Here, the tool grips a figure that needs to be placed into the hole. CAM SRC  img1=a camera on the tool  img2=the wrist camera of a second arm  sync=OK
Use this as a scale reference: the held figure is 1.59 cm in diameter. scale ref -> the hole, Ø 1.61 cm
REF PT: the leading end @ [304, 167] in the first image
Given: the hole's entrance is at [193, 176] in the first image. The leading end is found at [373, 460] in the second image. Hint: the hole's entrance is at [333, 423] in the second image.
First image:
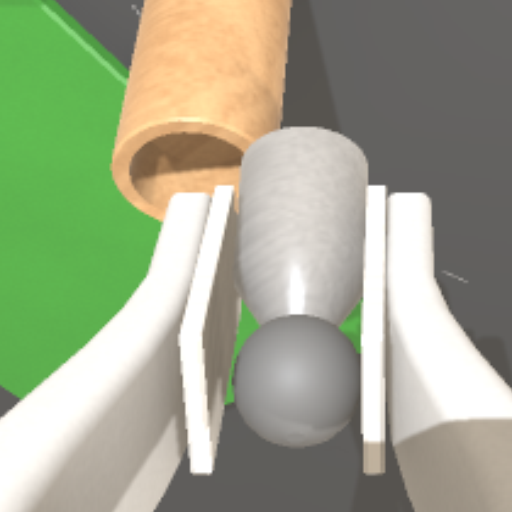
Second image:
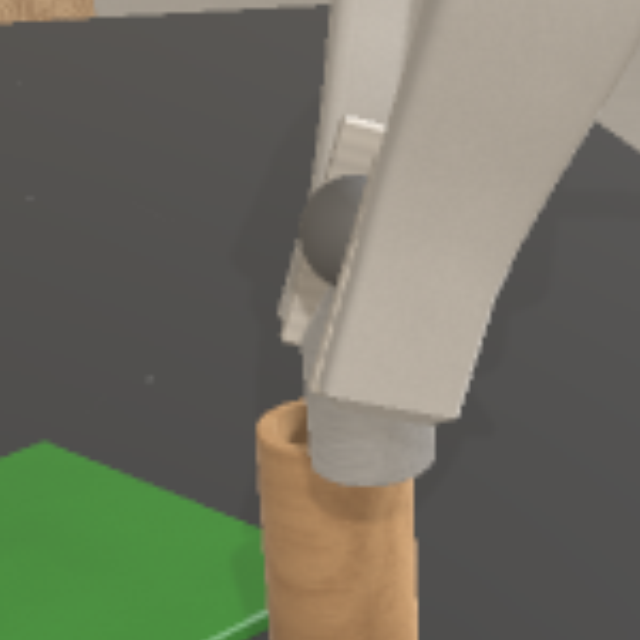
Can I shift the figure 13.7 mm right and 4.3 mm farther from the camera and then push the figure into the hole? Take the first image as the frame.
Not yet. That move goes the wrong way. Shift the figure 13.7 mm left and 4.3 mm farther from the camera. Then guide it straight in.
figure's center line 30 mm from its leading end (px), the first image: [298, 372]
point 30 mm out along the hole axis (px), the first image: [164, 377]
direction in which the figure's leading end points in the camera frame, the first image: [-0.02, -0.72, 0.69]
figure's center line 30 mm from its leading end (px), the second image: [358, 240]
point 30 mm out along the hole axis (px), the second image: [321, 209]
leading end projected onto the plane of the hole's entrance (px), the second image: [373, 463]
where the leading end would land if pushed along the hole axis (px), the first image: [304, 164]
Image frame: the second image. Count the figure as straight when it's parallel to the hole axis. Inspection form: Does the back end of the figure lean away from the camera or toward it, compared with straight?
The back end leans 2° toward the camera.
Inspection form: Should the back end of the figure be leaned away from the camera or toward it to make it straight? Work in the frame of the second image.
The back end should be leaned 2° away from the camera.
